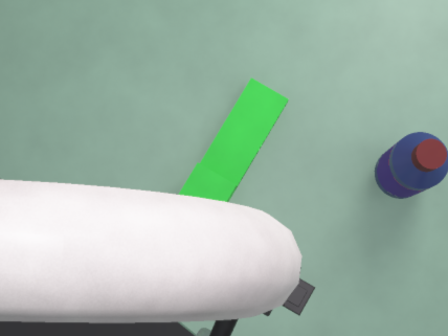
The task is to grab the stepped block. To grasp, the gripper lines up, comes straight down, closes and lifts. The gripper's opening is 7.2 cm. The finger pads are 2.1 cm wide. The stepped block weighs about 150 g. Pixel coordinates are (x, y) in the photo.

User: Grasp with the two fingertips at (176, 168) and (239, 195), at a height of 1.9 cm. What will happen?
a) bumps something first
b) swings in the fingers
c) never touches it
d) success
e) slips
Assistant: d
